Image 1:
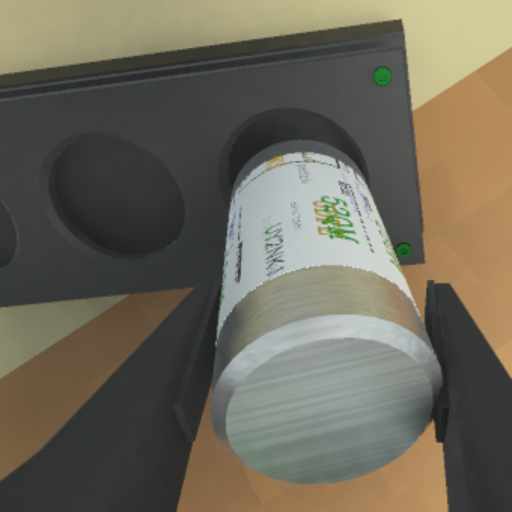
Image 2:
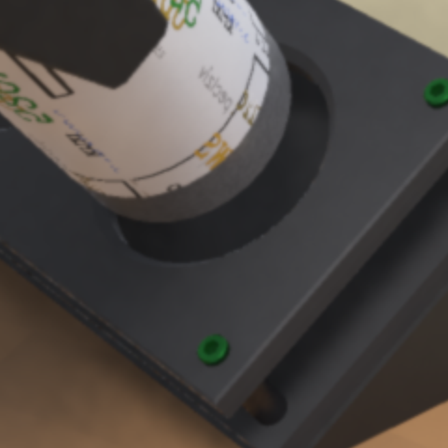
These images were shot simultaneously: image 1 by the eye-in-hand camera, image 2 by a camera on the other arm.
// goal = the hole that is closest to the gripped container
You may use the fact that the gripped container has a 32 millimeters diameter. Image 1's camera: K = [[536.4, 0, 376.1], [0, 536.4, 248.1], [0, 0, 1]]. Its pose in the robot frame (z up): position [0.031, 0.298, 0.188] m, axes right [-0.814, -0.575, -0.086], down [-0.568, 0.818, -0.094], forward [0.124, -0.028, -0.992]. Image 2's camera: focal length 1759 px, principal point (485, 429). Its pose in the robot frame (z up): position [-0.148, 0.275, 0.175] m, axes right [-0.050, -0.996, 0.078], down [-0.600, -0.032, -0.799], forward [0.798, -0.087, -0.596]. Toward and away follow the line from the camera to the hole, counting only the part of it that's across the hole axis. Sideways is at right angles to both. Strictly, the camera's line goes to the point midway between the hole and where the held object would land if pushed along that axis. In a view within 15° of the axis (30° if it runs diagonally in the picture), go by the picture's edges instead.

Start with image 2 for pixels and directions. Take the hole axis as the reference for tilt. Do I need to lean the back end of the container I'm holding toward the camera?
No.
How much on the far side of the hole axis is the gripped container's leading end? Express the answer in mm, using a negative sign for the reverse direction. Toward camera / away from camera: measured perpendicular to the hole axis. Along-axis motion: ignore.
-3.2
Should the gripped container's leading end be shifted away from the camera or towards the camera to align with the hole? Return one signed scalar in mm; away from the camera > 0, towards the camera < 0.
3.2
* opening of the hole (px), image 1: (294, 183)
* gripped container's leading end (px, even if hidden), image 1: (300, 201)
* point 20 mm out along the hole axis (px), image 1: (280, 217)
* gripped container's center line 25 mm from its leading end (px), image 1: (309, 256)
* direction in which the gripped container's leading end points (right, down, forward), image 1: [-0.18, -0.51, 0.84]
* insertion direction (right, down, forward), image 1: [0.02, -0.48, 0.87]
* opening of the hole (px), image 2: (210, 150)
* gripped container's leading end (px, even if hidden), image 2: (184, 118)
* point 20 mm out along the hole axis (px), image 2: (138, 61)
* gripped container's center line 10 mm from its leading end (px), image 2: (152, 83)
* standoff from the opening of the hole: 10.4 mm
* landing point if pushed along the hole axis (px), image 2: (220, 162)
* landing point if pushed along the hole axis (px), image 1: (306, 184)
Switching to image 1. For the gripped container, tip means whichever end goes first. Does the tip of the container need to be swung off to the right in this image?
Yes.
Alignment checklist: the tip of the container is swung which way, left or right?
left
